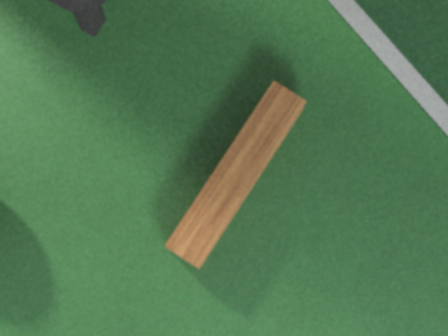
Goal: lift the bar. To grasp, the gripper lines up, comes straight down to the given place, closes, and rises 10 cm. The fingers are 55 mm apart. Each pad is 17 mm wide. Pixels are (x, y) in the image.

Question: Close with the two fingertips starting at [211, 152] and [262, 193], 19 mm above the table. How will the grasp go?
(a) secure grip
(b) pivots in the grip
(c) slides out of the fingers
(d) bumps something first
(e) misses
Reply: a
